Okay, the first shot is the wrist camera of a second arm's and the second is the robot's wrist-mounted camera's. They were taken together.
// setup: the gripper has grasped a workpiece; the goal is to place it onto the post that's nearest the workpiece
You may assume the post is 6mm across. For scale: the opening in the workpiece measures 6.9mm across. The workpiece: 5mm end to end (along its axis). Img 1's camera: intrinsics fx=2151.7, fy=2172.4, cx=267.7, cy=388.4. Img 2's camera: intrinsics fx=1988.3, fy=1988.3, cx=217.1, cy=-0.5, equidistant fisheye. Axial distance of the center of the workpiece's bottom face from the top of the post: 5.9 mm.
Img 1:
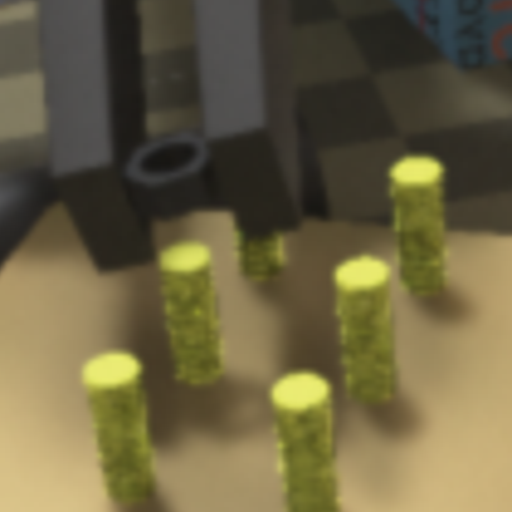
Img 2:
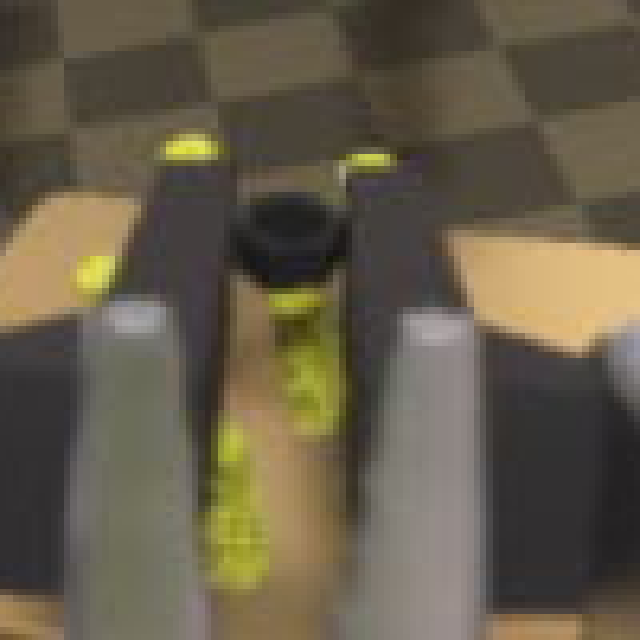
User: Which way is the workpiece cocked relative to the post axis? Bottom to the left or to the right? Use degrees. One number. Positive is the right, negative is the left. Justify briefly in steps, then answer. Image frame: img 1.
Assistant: Bottom at (181, 197)
10 mm back along its center line: (156, 120)
If it were straight, that would be at (170, 118)
The difference has a component of 13.9 px to the left
At about 9.04 px/mm, that's 13.9 / 9.04 = 1.5 mm
Its top leans asin(1.5 / 10) = 9° that way, so its bottom points to the right
So: 9
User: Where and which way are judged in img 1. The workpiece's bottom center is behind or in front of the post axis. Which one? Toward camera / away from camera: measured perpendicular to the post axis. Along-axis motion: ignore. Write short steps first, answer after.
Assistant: Img 1: bottom at (181, 197), post at (184, 256)
Img 2: bottom at (287, 264), post at (298, 294)
Let g be the gap along the axis, d the offset away from img 1's camera, and s the offset to the right in img 1
s ≈ 0.6 mm
In img 1 it looks 6.6 mm out along the axis: 0.86 g + 0.52 d = 6.6
In img 2 it looks 2.9 mm out along the axis: 0.8 g - 0.6 d = 2.9
Solving: g = 5.9 mm, d = 3.0 mm
So: Behind
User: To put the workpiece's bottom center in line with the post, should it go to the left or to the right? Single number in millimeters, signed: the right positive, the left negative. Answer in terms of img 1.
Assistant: -0.6
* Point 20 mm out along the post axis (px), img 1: (162, 98)
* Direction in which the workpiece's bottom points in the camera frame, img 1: [0.25, 0.79, 0.56]
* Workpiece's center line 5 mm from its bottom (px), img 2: (289, 221)
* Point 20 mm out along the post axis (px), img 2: (272, 123)
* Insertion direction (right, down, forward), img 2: [0.14, 0.87, 0.47]
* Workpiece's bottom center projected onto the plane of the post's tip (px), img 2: (295, 313)
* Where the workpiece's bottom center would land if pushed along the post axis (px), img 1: (187, 241)
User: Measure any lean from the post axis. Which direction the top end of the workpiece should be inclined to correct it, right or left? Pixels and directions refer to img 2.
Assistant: It should be inclined to the left.
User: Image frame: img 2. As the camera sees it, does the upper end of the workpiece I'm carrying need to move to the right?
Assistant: No
